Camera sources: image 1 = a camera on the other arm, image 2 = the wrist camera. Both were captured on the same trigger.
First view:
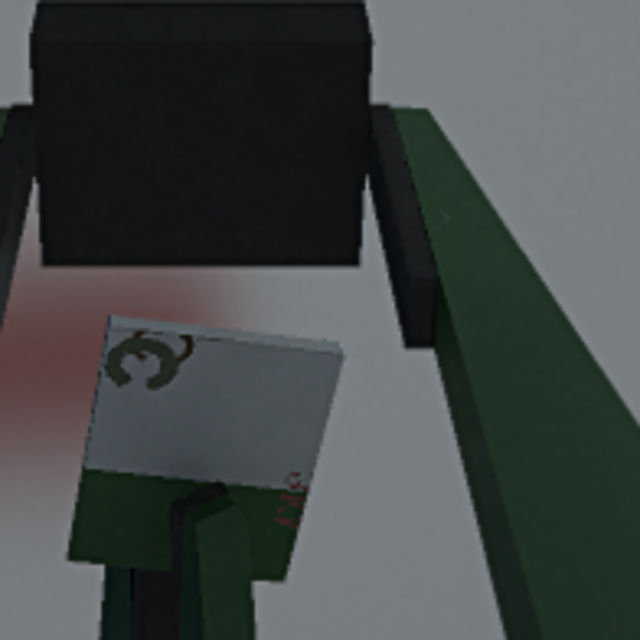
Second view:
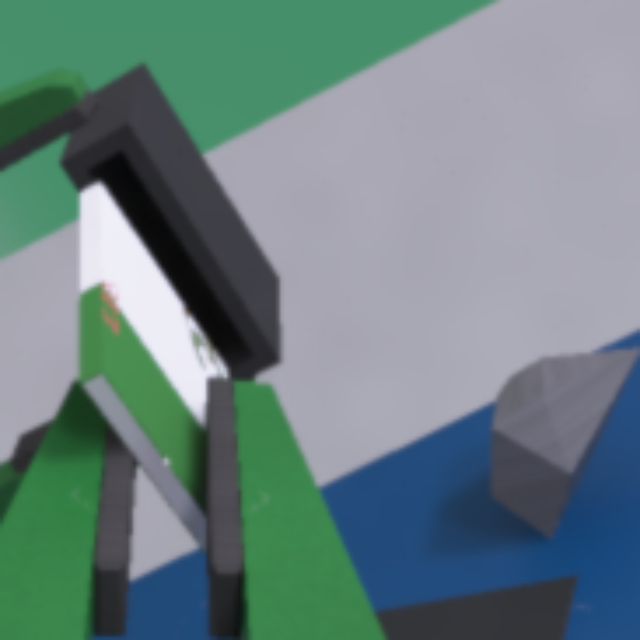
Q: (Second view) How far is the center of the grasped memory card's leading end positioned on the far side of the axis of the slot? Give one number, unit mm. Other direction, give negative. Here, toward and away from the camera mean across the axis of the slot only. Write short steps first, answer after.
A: The second view: leading end at [155, 283], slot at [172, 264]
The first view: leading end at [227, 334], slot at [200, 243]
Let g be the gap along the axis, d the offset away from the second view's camera, and s the offset to the right in the second view
s ≈ -1.4 mm
In the second view it looks 2.0 mm out along the axis: 0.37 g + 0.93 d + 0.01 s = 2.0
In the first view it looks 9.0 mm out along the axis: 0.82 g + 0.36 d - 0.44 s = 9.0
Solving: g = 11.2 mm, d = -2.3 mm
Final answer: -2.3
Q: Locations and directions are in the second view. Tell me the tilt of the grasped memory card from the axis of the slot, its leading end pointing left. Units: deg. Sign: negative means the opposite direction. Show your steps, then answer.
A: Leading end at [155, 283]
30 mm back along its center line: [169, 471]
If it were straight, that would be at [133, 426]
The difference has a component of 41.8 px right
At about 12.66 px/mm, that's 41.8 / 12.66 = 3.3 mm
Its tail end leans asin(3.3 / 30) = 6° that way, so its leading end points left
Final answer: 6
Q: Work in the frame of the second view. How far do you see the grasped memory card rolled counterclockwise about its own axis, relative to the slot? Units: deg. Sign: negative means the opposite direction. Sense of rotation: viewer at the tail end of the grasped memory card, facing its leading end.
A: -2
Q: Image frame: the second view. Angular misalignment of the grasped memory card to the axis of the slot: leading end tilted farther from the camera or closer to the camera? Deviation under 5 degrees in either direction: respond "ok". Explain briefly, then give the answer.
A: If it were straight, the grasped memory card would be seen about 22° from end-on
It's seen about 30° from end-on
Its tail end leans 30 - 22 = 8° farther from the camera, so its leading end points closer to the camera
Final answer: closer
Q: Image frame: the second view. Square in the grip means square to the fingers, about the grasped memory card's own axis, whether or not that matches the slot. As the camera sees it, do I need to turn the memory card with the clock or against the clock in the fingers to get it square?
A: with
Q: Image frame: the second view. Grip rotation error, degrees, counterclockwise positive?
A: +31°
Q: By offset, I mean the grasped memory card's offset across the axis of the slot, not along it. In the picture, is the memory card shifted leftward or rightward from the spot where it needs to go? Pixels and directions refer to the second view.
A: It's shifted leftward.
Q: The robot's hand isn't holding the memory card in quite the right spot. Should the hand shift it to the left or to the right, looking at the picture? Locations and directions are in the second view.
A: It should shift it to the right.
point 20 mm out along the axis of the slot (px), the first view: [200, 406]
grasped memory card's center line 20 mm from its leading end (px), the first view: [194, 484]
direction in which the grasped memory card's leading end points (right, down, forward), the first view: [0.17, -0.88, -0.45]
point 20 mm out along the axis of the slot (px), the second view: [162, 344]
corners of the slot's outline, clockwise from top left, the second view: [86, 170], [121, 149], [255, 356], [220, 374]
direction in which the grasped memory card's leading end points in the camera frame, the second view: [-0.04, -0.51, 0.86]
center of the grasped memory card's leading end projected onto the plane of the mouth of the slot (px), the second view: [162, 242]
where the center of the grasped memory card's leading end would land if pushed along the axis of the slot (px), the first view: [228, 241]
